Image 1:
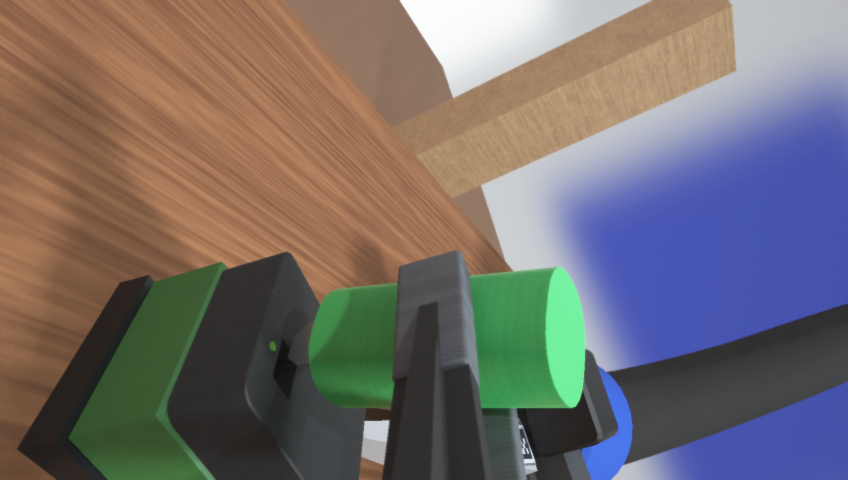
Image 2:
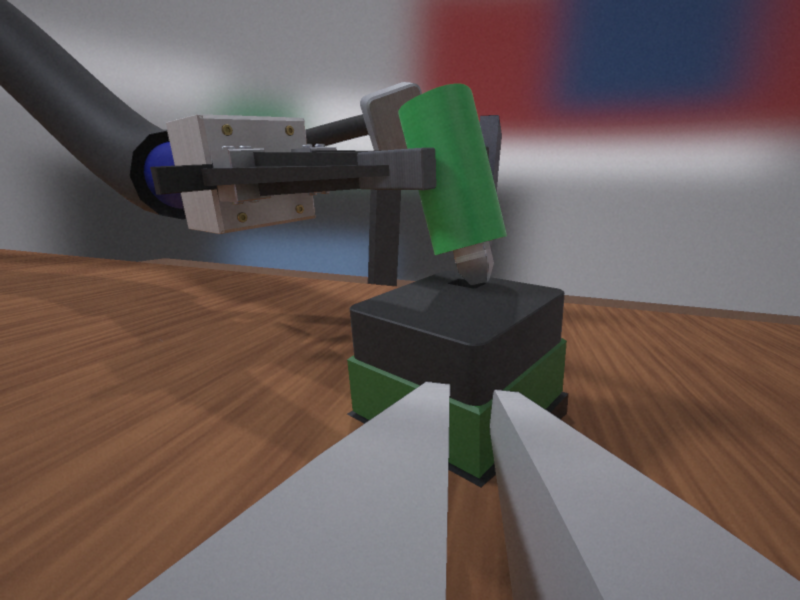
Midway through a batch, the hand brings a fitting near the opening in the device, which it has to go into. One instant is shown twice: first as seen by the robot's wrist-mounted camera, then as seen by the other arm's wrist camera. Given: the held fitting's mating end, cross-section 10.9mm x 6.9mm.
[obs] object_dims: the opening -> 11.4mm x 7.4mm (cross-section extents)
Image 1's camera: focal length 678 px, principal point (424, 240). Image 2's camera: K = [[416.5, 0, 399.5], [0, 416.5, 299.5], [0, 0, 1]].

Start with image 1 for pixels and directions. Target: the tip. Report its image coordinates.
(295, 350)
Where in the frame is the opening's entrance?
(285, 368)
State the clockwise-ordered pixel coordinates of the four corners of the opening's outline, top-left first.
(283, 338), (297, 361), (288, 400), (273, 376)
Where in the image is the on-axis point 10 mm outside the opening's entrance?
(329, 357)
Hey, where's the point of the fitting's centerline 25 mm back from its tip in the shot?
(394, 345)
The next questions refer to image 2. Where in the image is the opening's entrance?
(466, 283)
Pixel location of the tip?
(479, 282)
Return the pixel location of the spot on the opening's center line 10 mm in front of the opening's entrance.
(466, 255)
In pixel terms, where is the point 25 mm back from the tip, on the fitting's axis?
(461, 210)
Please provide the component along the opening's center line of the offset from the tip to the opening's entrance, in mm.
1.2
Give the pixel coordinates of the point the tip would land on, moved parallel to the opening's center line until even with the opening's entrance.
(479, 286)
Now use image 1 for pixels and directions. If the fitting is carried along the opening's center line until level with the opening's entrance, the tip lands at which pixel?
(290, 351)
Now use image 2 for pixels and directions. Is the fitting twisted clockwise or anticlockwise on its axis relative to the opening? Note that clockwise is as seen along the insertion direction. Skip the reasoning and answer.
anticlockwise
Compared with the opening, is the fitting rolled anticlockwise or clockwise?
anticlockwise
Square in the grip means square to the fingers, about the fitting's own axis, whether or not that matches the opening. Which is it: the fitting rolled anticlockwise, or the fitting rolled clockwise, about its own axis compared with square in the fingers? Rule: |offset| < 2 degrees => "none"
anticlockwise
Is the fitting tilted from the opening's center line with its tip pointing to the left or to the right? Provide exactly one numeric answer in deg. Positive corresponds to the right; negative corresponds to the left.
14
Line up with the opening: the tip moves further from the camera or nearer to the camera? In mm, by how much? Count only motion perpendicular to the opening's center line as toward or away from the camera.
3.3 mm further
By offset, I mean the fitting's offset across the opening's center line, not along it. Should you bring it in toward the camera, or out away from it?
Out away from it
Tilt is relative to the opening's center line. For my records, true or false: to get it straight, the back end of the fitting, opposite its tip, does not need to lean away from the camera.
True
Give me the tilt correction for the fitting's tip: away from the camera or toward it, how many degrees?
Away from the camera, 12°
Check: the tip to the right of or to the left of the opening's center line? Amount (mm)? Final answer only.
4.6 mm right
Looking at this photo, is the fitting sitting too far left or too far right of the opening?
It's sitting too far right.
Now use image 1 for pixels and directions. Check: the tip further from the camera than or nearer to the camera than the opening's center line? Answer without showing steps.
further
